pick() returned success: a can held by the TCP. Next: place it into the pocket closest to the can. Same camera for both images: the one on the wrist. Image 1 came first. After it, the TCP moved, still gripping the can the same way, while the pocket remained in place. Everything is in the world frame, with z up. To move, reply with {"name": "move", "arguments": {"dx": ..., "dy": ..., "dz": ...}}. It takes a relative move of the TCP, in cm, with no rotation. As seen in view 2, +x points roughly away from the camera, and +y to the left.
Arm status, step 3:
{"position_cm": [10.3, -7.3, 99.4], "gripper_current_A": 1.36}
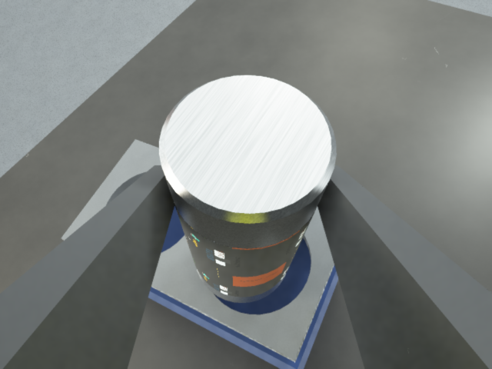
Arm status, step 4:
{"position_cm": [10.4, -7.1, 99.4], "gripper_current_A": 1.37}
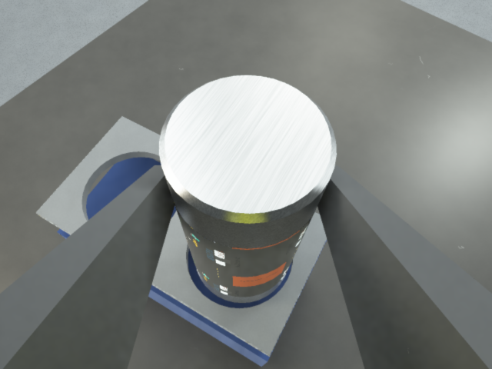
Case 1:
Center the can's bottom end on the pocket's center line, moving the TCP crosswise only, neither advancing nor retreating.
{"name": "move", "arguments": {"dx": 0.3, "dy": 0.1, "dz": 0.0}}
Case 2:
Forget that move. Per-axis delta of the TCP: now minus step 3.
[0.1, 0.2, 0.0]
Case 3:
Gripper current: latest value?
1.37 A
